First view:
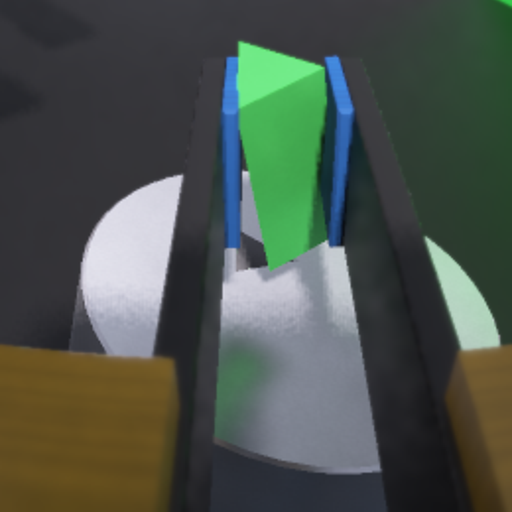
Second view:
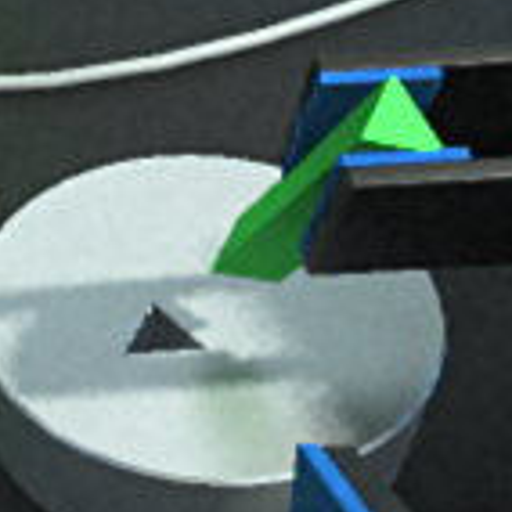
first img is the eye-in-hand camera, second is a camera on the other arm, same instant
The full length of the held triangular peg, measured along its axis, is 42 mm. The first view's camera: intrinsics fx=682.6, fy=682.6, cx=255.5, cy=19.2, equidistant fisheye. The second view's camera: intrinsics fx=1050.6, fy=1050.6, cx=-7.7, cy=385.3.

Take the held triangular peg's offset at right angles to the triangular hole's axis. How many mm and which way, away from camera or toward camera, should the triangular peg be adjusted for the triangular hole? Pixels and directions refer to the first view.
12.4 mm away from the camera.
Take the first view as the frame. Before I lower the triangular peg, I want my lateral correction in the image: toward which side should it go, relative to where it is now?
The left.
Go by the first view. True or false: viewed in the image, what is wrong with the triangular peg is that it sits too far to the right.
True
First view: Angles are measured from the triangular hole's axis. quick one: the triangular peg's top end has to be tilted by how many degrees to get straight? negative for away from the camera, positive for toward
-25°
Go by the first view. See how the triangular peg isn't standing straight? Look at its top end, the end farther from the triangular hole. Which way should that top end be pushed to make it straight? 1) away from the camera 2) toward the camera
1
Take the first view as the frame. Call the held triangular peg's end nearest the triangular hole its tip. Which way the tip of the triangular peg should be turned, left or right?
It should be turned to the left.
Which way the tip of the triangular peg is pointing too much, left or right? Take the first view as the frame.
It points too much to the right.
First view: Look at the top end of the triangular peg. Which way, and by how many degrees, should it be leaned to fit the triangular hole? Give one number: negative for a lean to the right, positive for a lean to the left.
-16°
